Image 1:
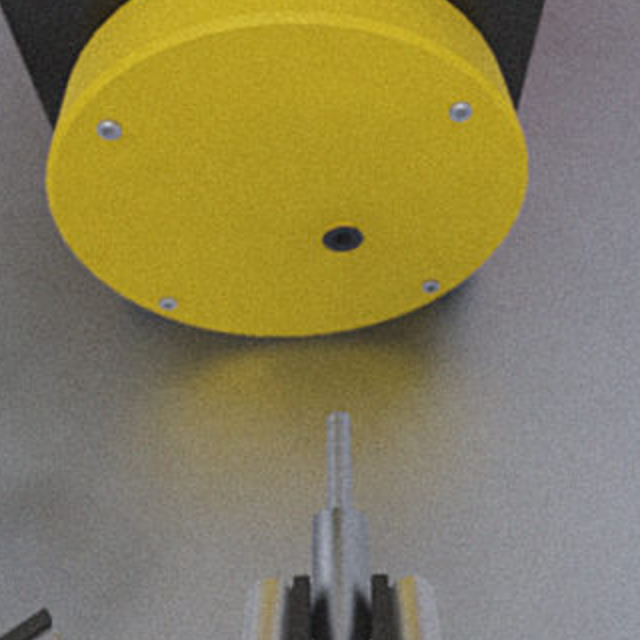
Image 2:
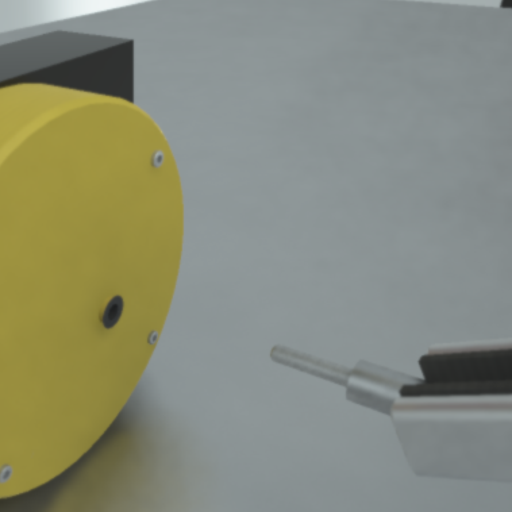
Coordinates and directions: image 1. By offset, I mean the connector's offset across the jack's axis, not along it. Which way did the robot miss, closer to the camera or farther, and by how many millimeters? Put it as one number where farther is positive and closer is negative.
-10.9 mm
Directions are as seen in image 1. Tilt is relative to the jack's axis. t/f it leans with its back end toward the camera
true
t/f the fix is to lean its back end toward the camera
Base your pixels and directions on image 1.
false
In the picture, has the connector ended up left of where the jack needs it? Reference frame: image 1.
Yes
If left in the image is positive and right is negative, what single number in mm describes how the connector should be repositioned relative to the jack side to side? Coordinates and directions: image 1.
-4.0 mm
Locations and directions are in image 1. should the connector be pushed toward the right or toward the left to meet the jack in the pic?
toward the right
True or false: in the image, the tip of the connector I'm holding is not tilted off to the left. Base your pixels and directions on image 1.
True
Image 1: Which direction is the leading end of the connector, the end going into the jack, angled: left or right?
right
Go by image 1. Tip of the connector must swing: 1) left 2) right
1
